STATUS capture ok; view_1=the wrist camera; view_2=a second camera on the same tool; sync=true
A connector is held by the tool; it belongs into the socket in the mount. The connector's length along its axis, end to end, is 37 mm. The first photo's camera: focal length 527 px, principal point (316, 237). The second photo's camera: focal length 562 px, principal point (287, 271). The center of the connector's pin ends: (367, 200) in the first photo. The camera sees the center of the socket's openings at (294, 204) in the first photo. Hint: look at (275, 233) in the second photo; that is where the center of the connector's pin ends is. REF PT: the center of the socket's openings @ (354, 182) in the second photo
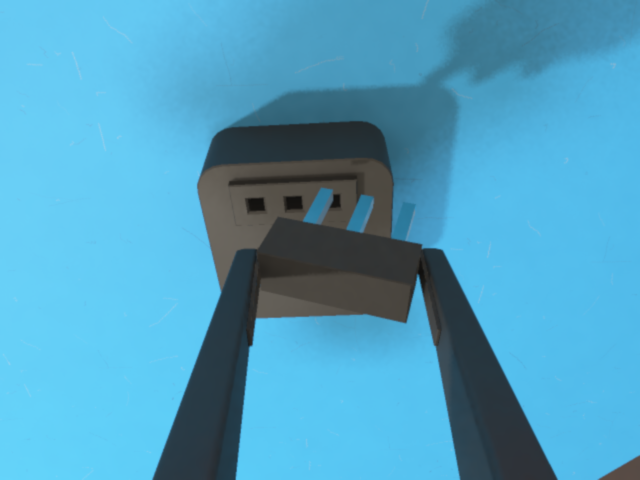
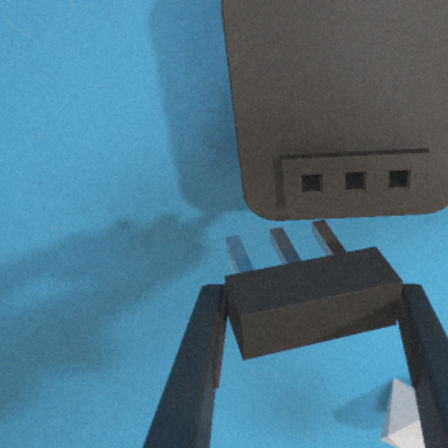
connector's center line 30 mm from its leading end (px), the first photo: (338, 269)
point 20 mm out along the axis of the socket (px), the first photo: (292, 244)
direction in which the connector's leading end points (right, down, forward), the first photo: [0.30, -0.61, 0.73]
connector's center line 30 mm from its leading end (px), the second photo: (313, 302)
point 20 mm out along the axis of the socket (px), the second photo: (362, 223)
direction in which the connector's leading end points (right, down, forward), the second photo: [-0.30, -0.57, 0.76]
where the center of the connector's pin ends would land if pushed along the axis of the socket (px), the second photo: (276, 210)
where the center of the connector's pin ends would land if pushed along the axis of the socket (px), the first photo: (364, 179)
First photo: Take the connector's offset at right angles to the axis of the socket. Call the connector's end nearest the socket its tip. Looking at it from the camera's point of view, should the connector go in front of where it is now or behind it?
behind
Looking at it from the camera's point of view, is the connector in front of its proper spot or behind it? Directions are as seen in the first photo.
front
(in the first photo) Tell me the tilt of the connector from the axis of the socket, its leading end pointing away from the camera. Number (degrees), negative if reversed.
-1
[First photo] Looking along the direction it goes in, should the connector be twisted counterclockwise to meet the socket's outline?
Yes.
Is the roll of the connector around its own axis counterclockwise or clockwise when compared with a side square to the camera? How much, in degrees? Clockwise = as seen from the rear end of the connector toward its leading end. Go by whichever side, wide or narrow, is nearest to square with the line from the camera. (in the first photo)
counterclockwise, 15°
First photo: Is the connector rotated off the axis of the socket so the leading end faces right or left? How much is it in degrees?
right, 18°
